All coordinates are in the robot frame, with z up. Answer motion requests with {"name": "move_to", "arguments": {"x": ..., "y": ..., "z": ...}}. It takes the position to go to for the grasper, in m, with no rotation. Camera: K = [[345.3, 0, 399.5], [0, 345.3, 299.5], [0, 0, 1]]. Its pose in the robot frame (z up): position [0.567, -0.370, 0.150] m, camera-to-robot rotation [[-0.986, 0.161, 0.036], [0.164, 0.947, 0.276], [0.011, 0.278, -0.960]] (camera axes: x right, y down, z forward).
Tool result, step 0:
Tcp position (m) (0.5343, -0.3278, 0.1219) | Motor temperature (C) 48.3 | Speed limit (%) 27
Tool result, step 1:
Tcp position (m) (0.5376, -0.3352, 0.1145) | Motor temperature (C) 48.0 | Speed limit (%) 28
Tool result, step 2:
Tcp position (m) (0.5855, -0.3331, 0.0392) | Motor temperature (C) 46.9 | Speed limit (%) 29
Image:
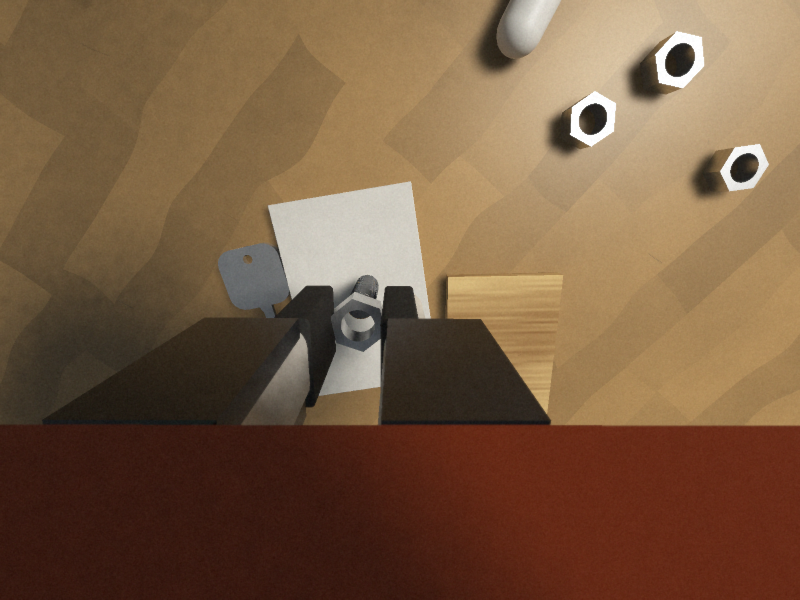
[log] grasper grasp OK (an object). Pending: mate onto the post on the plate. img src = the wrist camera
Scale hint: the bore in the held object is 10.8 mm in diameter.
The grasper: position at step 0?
(0.5343, -0.3278, 0.1219)

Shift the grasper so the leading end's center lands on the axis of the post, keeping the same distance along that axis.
{"name": "move_to", "arguments": {"x": 0.5850, "y": -0.3363, "z": 0.0392}}

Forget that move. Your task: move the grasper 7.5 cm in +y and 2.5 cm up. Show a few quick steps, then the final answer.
Now at (0.5855, -0.3331, 0.0392)
Move by (0.0000, 0.0750, 0.0250)
x: 0.5855 + 0.0000 = 0.5855
y: -0.3331 + 0.0750 = -0.2581
z: 0.0392 + 0.0250 = 0.0642
Answer: {"name": "move_to", "arguments": {"x": 0.5855, "y": -0.2581, "z": 0.0642}}
